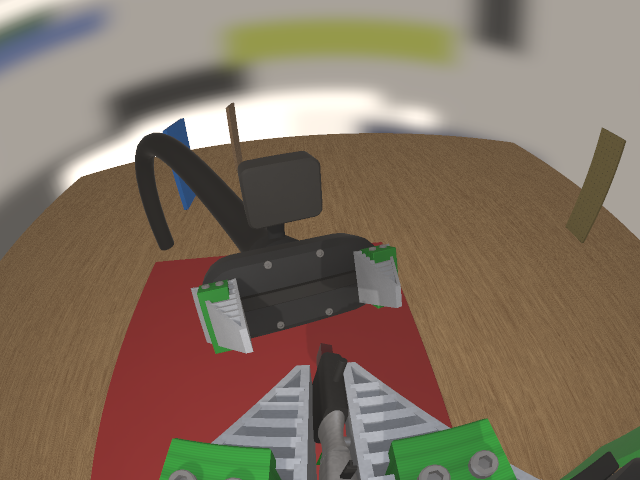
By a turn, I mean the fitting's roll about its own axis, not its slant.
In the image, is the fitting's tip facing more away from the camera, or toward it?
Away

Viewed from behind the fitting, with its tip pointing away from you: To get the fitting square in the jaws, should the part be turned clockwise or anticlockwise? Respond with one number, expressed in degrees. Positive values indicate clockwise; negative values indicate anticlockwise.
-18

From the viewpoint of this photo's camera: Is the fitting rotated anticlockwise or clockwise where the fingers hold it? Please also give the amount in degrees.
18° clockwise

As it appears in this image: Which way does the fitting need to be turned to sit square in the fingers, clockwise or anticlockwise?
Anticlockwise

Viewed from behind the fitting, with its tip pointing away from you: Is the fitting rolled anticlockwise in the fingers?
No
